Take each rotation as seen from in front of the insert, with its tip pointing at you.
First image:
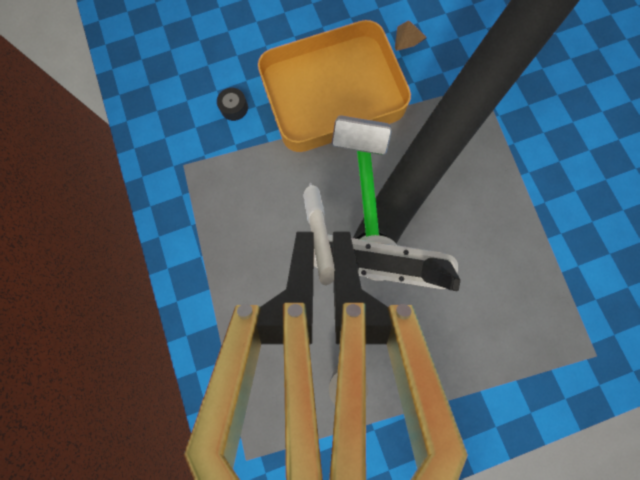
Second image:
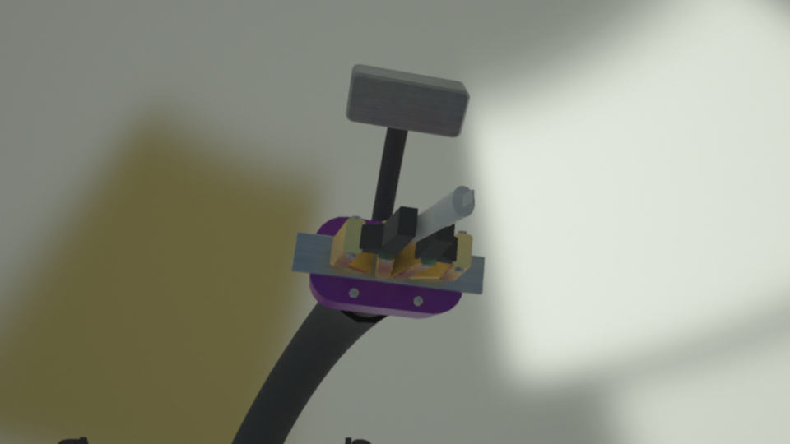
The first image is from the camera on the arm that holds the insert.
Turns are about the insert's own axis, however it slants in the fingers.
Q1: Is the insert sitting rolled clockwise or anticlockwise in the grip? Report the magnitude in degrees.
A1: 7° anticlockwise
